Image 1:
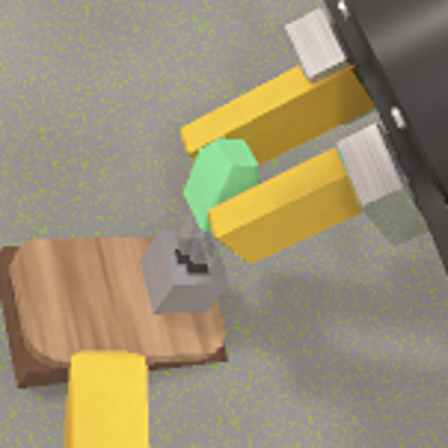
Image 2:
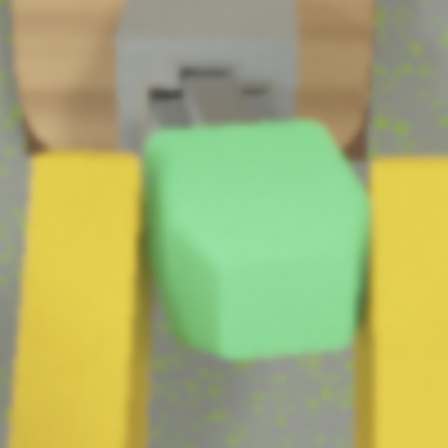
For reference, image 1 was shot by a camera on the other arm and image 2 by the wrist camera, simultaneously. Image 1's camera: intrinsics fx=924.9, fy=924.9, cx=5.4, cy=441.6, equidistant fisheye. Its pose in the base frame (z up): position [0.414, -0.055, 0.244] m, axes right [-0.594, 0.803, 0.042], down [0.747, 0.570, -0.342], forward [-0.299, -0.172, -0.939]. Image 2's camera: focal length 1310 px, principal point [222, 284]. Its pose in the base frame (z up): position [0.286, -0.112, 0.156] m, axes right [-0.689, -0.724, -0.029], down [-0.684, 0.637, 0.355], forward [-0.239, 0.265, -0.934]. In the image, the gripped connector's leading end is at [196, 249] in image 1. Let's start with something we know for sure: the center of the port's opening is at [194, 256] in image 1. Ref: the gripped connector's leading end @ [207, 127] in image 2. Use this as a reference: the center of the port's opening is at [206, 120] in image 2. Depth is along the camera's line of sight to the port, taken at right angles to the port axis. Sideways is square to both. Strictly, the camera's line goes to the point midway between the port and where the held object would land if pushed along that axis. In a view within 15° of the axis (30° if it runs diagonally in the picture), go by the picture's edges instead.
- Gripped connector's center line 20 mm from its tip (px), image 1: [218, 198]
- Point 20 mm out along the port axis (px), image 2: [197, 209]
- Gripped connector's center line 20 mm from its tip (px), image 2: [246, 214]
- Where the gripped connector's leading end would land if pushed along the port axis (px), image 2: [209, 113]
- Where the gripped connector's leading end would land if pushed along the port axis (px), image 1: [191, 255]
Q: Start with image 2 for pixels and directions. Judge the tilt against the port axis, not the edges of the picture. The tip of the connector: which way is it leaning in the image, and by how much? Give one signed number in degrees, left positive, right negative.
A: 12°
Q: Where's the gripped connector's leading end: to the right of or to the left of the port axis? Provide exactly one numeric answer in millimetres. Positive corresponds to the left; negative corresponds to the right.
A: -0.2
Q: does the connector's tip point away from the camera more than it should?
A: yes
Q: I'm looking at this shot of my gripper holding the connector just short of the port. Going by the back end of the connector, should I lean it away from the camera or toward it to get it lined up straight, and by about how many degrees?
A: Away from the camera, 2°
